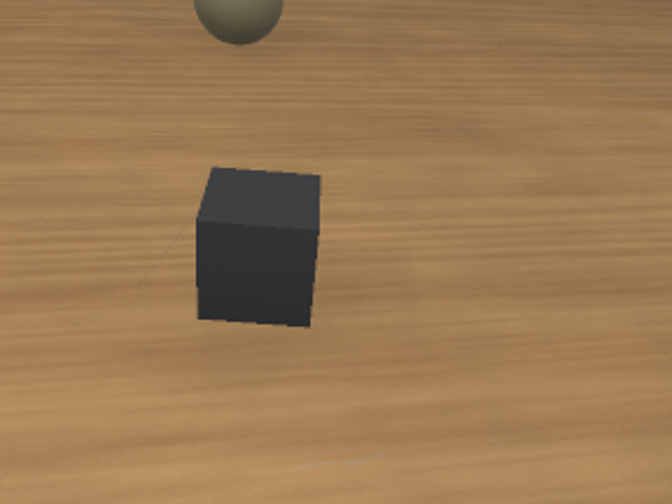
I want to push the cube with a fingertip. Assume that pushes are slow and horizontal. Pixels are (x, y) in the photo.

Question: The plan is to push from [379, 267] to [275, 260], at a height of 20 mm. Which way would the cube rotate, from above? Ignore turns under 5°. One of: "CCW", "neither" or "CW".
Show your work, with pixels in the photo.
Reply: In the photo, it goes mostly left.
The center of mass is at [260, 245]. Projected to the push's height, it's at [260, 231].
The push's line passes below the center of mass.
Pushing left, below the center of mass, turns it clockwise.
Answer: CW
